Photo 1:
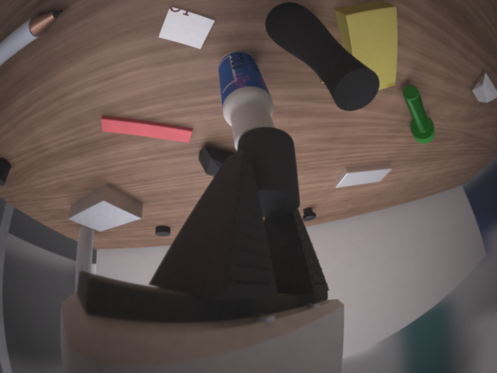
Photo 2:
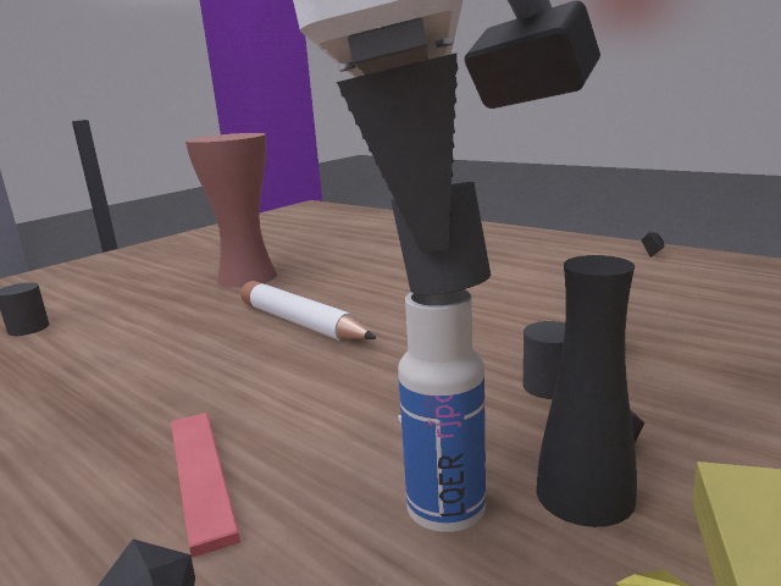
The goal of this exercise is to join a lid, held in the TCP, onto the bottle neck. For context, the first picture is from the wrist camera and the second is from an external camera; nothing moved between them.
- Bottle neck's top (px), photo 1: (256, 143)
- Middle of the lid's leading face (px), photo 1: (265, 146)
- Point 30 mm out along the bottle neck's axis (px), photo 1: (269, 198)
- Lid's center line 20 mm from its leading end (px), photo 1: (266, 183)
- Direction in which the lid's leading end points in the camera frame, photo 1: [0.04, -0.88, 0.47]
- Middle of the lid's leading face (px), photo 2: (450, 282)
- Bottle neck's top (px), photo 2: (438, 296)
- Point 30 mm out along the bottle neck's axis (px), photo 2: (434, 205)
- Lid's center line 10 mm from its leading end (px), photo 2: (444, 253)
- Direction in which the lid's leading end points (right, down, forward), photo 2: [0.21, 0.95, 0.23]
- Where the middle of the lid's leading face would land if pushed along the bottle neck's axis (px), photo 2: (450, 295)
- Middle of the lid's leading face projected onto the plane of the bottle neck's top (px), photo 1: (264, 139)
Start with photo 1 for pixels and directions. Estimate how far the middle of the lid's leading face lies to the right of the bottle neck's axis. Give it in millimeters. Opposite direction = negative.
3.8
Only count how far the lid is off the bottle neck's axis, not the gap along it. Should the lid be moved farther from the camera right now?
Yes
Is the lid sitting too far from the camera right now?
No
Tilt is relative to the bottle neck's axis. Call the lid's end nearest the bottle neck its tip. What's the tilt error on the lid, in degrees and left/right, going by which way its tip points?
10.9° right
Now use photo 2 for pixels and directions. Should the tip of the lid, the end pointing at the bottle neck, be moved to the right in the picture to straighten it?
No
